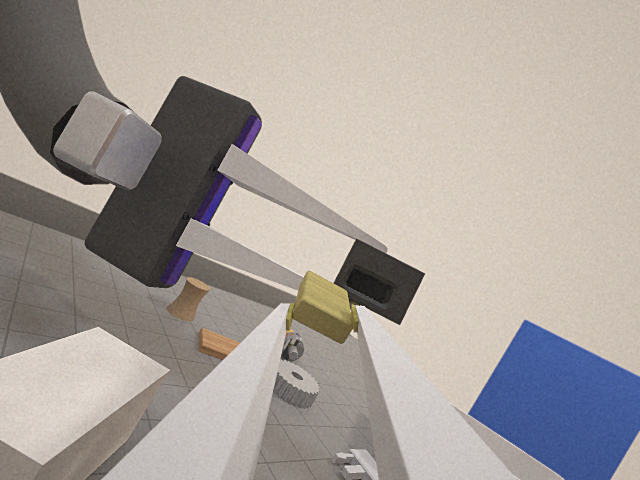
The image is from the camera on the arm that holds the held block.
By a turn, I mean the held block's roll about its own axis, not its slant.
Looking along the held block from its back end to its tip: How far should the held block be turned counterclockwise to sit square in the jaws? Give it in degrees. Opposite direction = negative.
28
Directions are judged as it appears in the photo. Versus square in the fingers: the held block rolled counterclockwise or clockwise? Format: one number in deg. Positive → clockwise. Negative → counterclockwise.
28
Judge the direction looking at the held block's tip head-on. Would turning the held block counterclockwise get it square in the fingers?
No
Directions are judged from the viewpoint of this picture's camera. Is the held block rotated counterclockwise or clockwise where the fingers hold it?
Clockwise
